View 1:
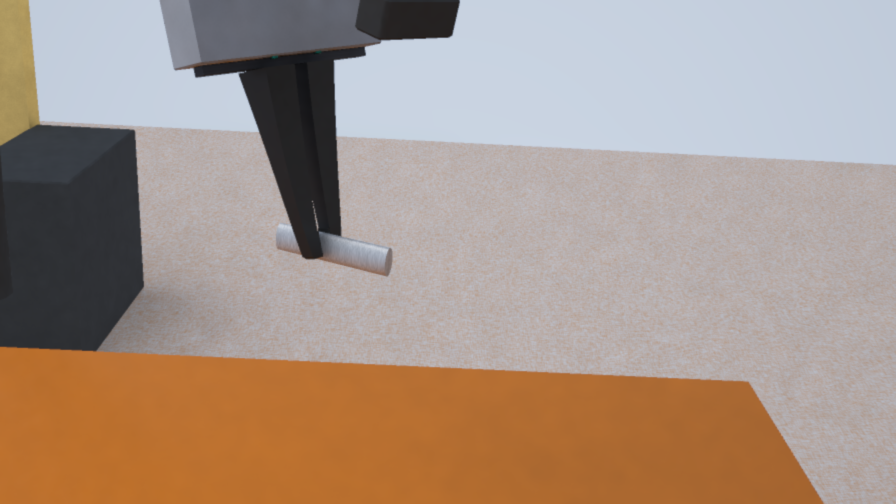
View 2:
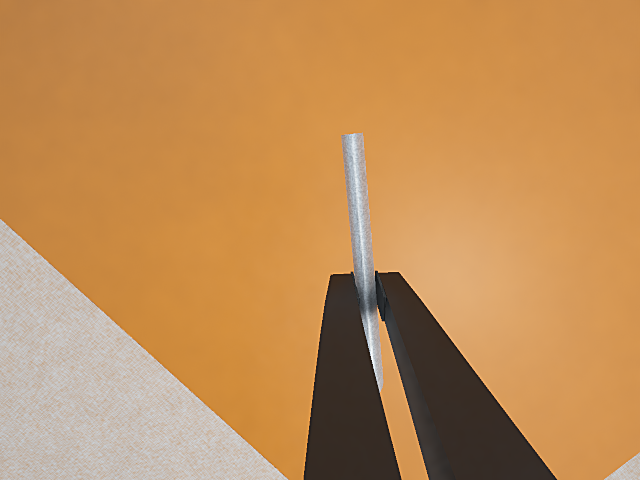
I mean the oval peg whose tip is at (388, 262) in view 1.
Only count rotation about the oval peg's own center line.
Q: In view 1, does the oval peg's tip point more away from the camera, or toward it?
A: Toward
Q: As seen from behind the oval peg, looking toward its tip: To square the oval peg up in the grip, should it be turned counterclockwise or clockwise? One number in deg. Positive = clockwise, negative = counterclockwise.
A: 11.3
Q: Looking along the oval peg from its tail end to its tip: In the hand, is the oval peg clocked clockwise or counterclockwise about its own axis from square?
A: Counterclockwise
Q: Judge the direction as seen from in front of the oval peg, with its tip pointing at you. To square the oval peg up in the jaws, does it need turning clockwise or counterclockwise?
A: Counterclockwise
